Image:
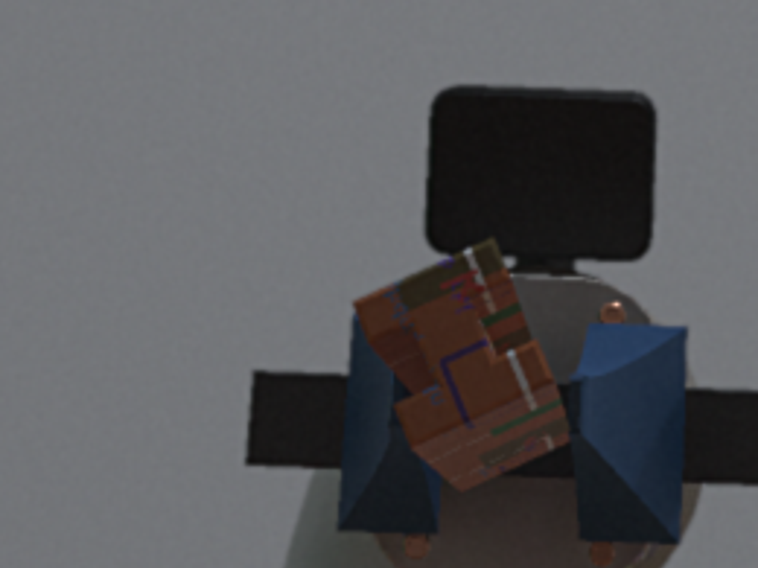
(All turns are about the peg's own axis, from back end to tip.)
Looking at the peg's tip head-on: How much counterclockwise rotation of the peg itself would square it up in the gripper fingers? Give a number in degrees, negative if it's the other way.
-26.6
